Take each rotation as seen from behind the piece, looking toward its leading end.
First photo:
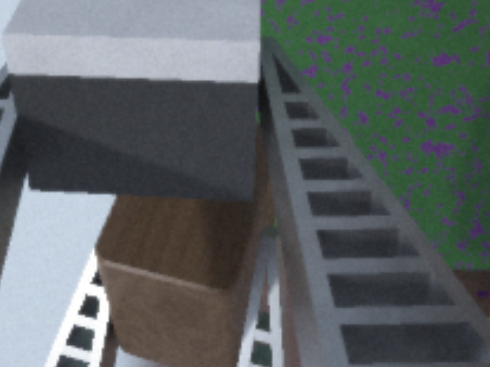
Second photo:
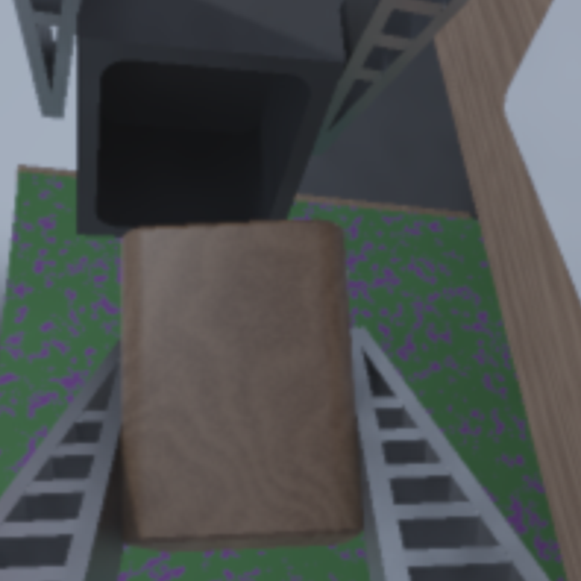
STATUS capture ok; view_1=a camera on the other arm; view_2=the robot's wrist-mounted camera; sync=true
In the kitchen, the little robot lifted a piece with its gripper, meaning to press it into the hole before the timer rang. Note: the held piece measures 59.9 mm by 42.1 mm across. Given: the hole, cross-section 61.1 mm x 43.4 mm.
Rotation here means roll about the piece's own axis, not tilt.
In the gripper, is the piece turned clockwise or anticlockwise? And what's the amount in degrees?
0.0 degrees

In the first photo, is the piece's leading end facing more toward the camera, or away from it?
toward
